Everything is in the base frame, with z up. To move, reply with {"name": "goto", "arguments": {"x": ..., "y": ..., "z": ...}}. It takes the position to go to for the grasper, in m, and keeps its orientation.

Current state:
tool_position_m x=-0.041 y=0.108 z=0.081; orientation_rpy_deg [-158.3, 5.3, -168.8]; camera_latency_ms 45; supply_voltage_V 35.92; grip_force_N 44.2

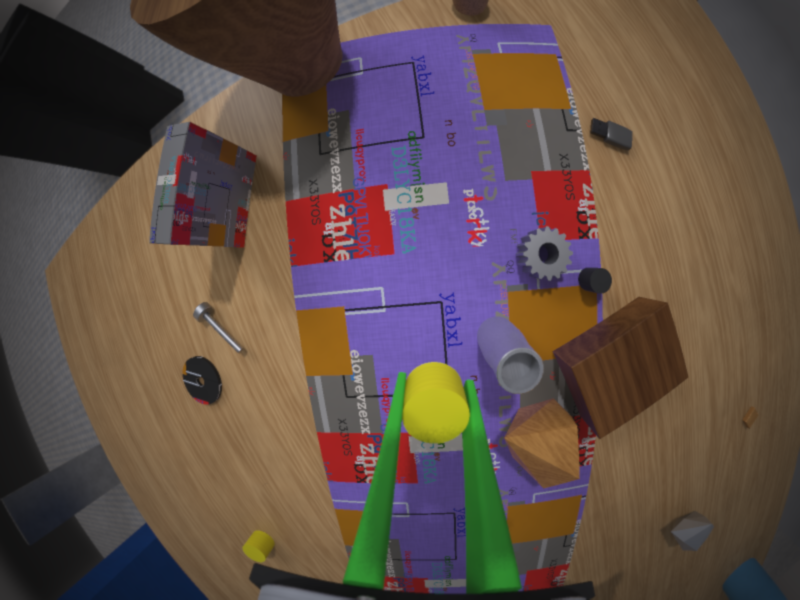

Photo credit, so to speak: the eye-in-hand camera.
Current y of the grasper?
0.108 m

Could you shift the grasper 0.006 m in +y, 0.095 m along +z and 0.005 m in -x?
{"name": "goto", "arguments": {"x": -0.046, "y": 0.114, "z": 0.176}}
